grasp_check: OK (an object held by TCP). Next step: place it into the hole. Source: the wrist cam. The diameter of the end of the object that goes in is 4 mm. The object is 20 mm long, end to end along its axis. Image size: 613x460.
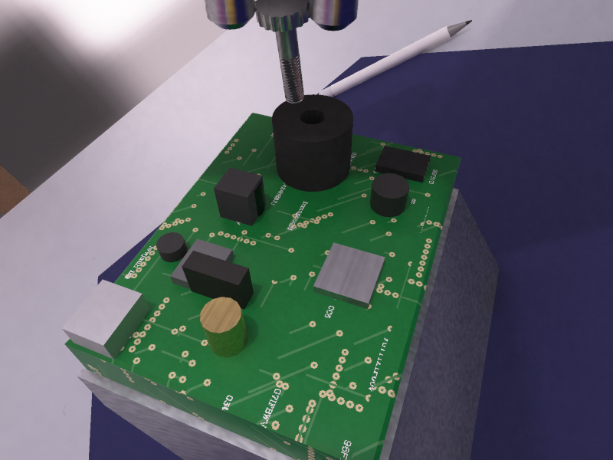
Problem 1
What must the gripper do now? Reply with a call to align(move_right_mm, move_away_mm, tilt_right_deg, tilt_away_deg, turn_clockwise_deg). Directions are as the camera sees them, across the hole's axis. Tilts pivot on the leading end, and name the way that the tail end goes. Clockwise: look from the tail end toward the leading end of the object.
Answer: align(3.5, -2.7, 4, 6, 0)
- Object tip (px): (294, 97)
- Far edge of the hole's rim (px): (312, 109)
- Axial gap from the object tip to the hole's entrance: 3.0 mm
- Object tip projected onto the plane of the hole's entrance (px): (295, 110)
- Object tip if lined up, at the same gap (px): (312, 104)
